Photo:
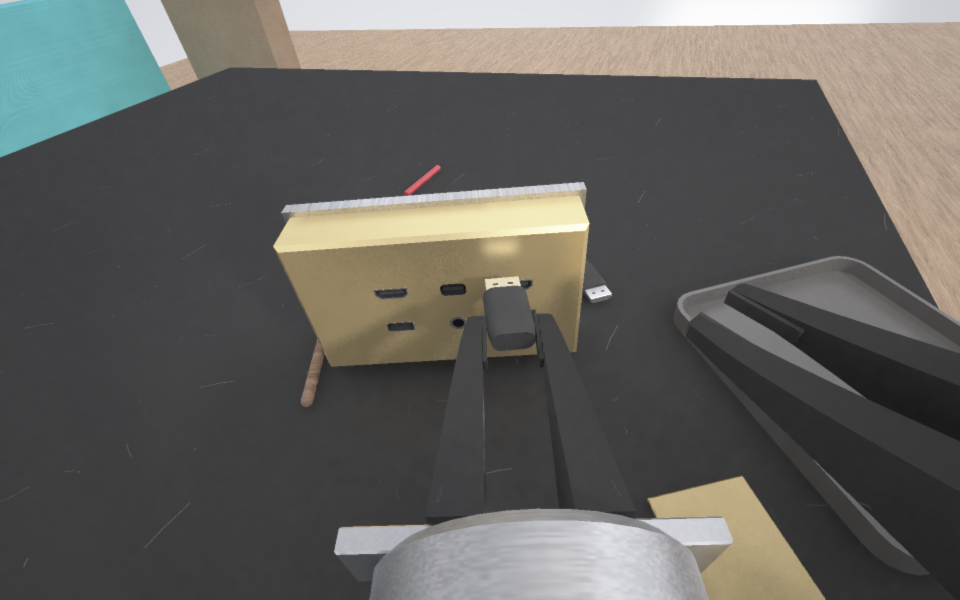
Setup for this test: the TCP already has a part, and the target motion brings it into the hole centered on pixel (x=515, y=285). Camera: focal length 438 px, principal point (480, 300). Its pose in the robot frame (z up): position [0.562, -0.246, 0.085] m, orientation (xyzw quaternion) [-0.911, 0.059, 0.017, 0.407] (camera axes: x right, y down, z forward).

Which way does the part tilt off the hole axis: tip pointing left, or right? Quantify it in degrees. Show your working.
Tip at (501, 281)
30 mm back along its center line: (511, 330)
If it were straight, that would be at (505, 333)
The difference has a component of 6.1 px right
At about 2.7 px/mm, that's 6.1 / 2.7 = 2.3 mm
Its rear end leans asin(2.3 / 30) = 4° that way, so its tip points left
Answer: 4° left
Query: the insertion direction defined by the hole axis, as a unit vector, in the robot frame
[0.08, 1.00, 0.00]
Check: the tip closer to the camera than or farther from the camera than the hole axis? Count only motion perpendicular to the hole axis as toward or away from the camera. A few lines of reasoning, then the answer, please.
Tip at (501, 281), hole at (515, 285)
Gap along the axis ≈ 9.1 mm
Pushed straight in, it lands at (500, 268)
Its miss has a component of 18.4 px closer to the camera
Scale that way ≈ 1.74 px/mm
Offset = 18.4 / 1.74 = 10.6 mm
Answer: Closer
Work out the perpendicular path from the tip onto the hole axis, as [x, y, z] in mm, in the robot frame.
[6.2, -0.5, -10.3]
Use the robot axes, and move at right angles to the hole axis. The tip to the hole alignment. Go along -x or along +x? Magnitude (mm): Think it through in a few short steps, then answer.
Move right ≈ 5.9 mm, along [1.00, -0.08, 0.03]
Move farther from the camera ≈ 10.5 mm, along [0.03, 0.00, -1.00]
x: 5.9 × 1.0 + 10.5 × 0.03 = 6.2 mm
Answer: 6.2 mm +x
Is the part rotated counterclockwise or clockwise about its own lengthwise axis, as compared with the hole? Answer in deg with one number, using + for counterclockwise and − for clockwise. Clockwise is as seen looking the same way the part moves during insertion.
-2
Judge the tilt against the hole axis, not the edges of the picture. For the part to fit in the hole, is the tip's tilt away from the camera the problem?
Yes
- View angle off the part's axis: 38°
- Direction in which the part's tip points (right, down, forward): [-0.08, -0.64, 0.77]
